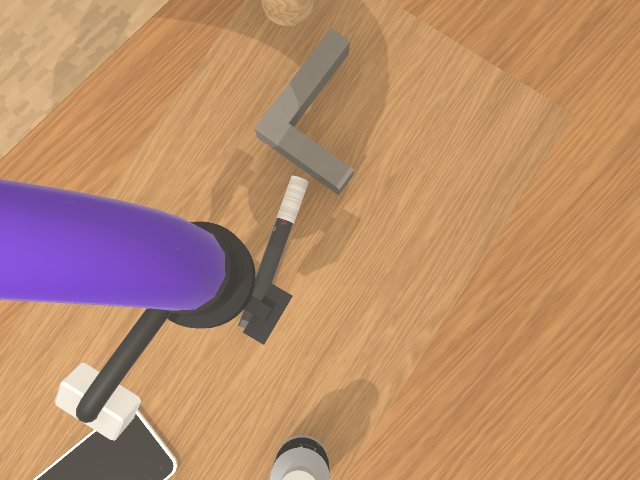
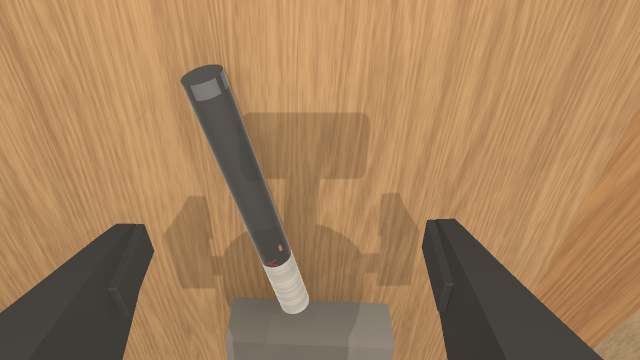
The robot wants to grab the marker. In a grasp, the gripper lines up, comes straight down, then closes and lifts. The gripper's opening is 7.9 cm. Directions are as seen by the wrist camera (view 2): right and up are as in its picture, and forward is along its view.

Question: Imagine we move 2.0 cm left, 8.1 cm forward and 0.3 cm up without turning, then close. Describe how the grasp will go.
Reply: It's held firmly, and lifts cleanly.

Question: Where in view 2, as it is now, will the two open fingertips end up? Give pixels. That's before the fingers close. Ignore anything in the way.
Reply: [173, 208] and [340, 205]

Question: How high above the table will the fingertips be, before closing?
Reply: 0.3 cm

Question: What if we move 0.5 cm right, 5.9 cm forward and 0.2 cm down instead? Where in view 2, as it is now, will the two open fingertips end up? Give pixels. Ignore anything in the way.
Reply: [216, 224] and [402, 221]

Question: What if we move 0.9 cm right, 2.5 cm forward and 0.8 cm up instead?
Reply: [204, 205] and [432, 202]

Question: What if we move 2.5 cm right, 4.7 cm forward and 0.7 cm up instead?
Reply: [259, 203] and [458, 200]

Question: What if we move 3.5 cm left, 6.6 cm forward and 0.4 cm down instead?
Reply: [127, 226] and [307, 223]

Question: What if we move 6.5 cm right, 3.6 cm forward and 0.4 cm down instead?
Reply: [364, 234] and [577, 231]

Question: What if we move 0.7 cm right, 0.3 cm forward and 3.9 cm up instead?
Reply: [177, 105] and [444, 101]
